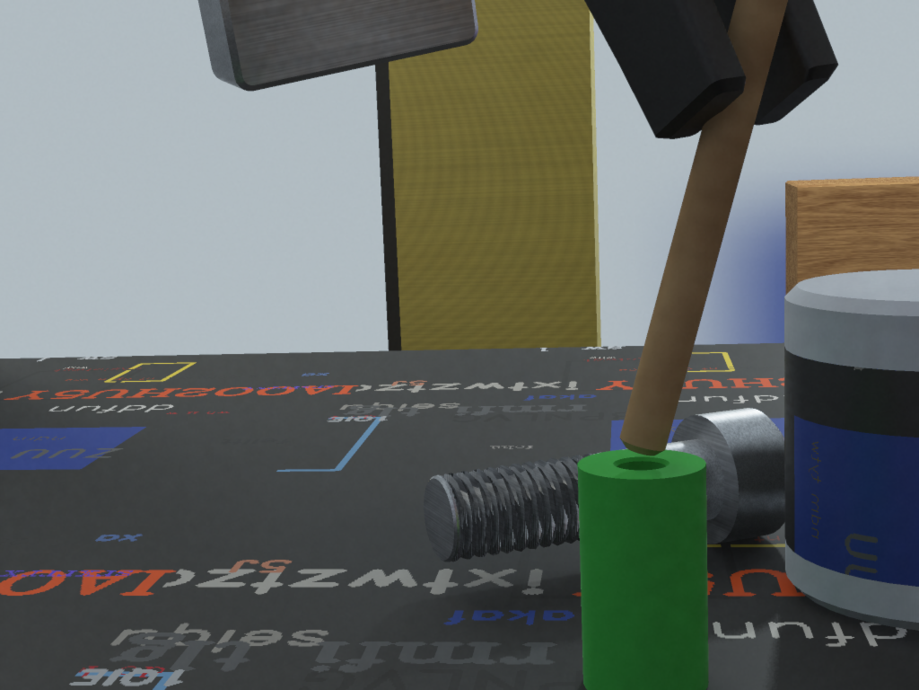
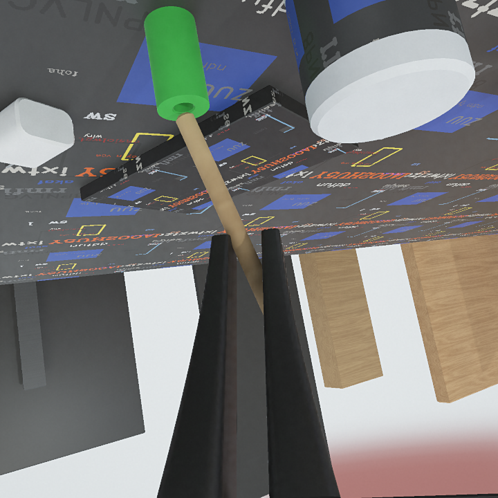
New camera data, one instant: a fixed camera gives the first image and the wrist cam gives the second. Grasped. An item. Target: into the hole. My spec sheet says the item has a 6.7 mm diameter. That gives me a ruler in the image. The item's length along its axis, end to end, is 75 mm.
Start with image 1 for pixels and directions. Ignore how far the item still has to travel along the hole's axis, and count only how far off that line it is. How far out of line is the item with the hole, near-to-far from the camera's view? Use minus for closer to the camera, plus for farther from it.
-1.0 mm
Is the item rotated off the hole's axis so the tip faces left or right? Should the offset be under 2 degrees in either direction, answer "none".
left
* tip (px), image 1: x=640, y=450
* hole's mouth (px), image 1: x=641, y=463
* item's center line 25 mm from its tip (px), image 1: x=686, y=279
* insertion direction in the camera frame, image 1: [0.04, 0.99, 0.15]
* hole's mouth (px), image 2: x=183, y=108
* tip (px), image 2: x=183, y=115
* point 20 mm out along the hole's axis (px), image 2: x=192, y=163
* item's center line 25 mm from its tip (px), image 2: x=213, y=180
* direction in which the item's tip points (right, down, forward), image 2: [-0.41, -0.91, 0.03]
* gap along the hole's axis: 2.1 mm
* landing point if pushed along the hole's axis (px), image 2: x=182, y=109
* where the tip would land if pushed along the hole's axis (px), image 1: x=640, y=465
